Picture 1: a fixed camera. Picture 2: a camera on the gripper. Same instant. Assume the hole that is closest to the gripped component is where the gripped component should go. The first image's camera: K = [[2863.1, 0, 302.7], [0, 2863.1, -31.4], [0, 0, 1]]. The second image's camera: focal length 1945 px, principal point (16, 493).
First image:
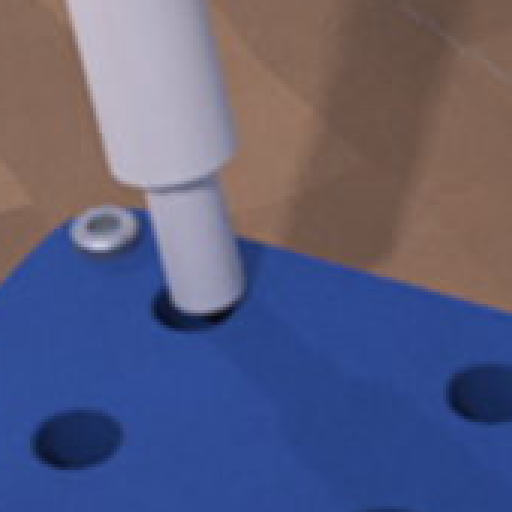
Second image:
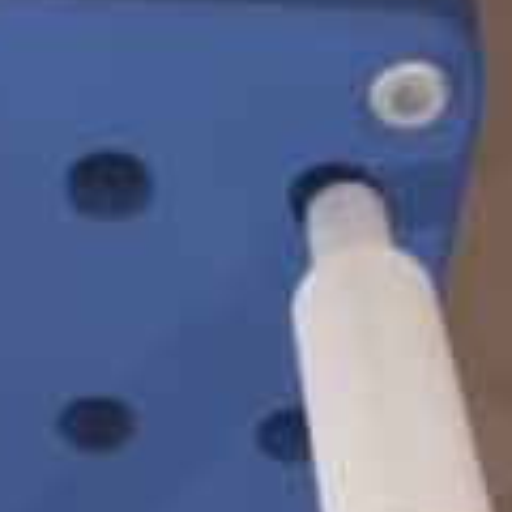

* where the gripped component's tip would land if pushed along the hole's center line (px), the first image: (209, 299)
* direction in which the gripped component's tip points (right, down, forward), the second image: [0.03, -0.62, 0.79]
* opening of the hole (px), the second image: (334, 200)
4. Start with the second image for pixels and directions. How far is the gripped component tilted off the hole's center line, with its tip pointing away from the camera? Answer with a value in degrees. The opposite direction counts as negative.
9
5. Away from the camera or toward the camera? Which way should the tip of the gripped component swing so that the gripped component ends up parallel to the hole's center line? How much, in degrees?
toward, 9°
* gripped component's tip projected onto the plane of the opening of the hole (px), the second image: (344, 209)
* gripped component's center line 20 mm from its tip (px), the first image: (152, 65)
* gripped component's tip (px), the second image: (345, 215)
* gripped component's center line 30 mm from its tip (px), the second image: (394, 458)
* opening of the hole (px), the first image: (194, 302)
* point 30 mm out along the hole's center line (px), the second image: (349, 499)
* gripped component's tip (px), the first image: (208, 293)
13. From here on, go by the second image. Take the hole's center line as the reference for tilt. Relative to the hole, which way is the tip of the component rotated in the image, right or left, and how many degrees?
Left, 4 degrees
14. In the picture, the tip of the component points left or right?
left
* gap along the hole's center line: 0.6 mm
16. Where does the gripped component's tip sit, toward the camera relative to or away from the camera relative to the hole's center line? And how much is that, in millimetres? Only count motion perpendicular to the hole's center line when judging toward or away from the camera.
away, 1.0 mm
